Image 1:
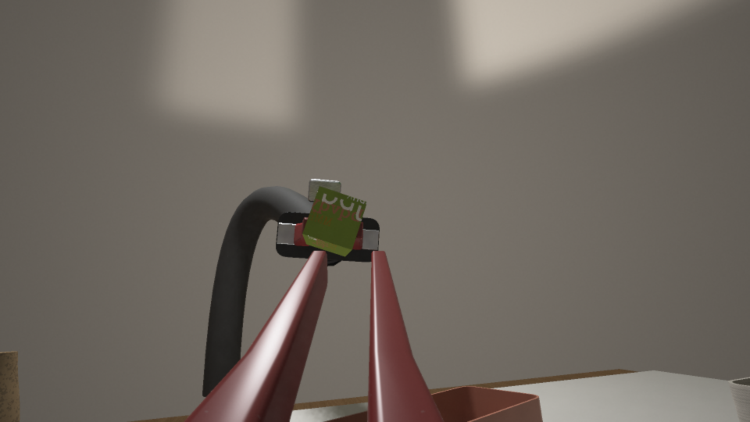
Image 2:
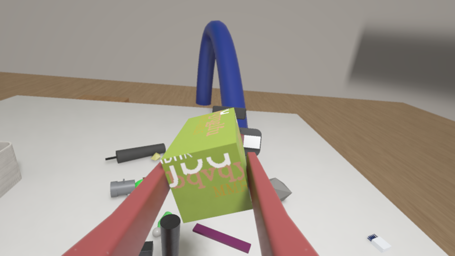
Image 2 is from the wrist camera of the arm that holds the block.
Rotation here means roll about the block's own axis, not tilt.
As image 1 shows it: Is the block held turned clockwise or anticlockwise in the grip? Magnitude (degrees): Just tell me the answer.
14° clockwise
